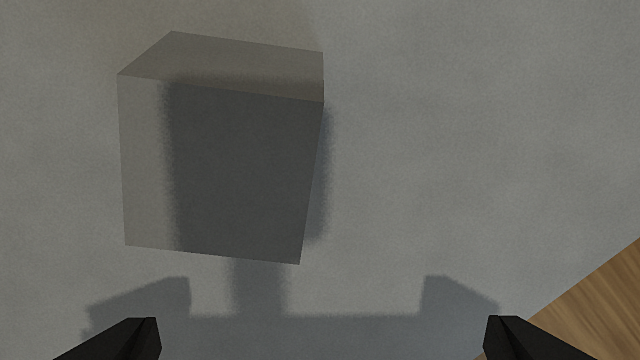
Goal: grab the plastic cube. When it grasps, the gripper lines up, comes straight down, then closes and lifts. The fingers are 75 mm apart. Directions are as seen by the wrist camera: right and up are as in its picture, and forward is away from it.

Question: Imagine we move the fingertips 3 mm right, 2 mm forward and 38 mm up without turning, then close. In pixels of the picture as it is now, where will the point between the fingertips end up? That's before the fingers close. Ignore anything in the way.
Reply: (335, 167)

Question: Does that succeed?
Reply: No.
